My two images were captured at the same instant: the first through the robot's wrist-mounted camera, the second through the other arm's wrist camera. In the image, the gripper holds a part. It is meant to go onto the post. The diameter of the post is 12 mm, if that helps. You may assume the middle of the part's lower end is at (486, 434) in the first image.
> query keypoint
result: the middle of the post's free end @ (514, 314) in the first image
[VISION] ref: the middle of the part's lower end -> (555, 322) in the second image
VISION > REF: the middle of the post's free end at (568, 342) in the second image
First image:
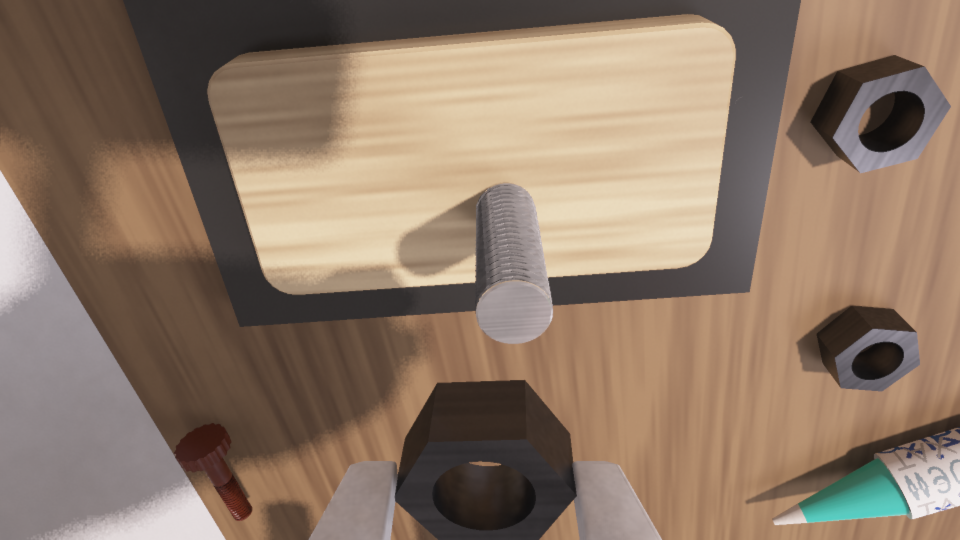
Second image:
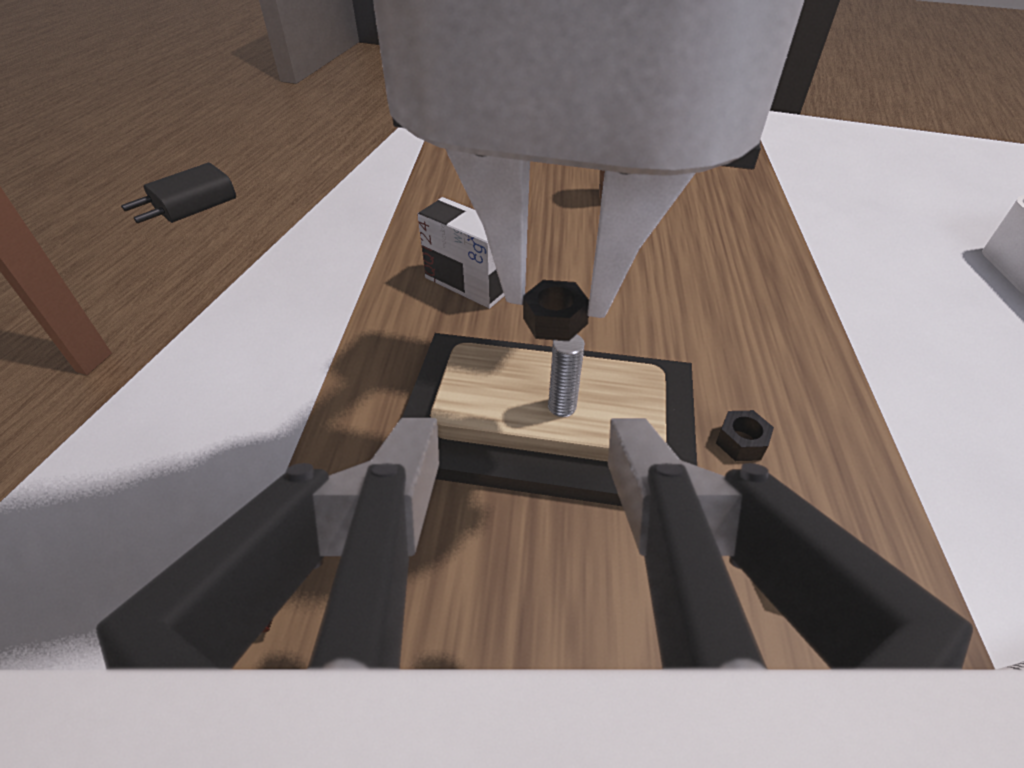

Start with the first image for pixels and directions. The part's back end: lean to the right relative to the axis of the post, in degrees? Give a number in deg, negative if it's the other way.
-2.4
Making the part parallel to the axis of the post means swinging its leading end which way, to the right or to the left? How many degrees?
left, 2.4°
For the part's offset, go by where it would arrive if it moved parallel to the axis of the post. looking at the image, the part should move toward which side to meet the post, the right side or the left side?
the right side
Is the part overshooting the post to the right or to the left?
left
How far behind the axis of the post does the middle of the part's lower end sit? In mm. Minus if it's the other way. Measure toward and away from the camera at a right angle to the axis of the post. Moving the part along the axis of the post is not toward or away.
+8
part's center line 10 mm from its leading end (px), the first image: (483, 496)
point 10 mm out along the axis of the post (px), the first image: (518, 358)
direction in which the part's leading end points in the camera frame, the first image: [0.04, -0.52, 0.85]
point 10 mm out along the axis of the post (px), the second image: (570, 321)
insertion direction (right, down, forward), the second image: [0.00, 0.68, 0.73]
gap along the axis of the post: 16 mm
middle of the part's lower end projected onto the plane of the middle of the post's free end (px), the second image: (552, 355)
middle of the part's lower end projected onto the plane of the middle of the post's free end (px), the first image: (485, 358)
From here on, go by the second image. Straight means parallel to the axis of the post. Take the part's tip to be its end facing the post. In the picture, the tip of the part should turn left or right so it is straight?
left
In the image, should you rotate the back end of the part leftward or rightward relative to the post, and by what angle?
Rightward, 2.4°
